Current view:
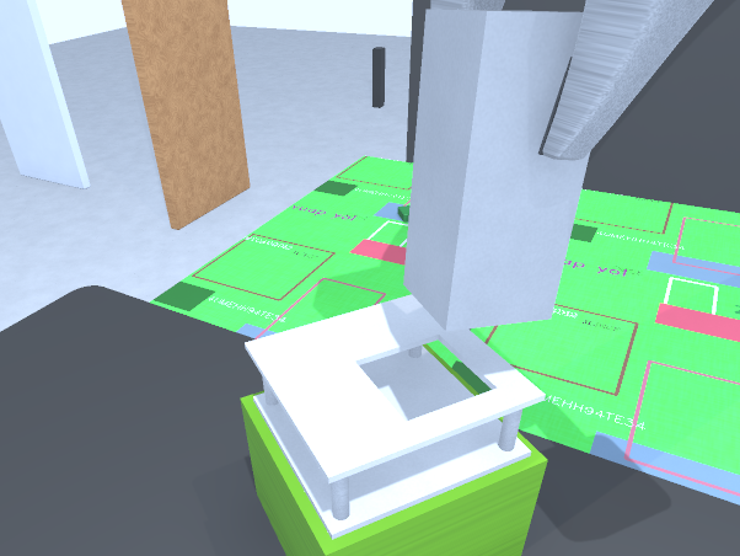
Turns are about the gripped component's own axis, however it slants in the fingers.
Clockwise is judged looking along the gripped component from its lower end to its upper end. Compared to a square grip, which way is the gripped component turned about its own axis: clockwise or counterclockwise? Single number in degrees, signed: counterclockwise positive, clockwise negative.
13

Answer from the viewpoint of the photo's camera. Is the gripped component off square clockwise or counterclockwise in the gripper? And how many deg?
13 deg clockwise
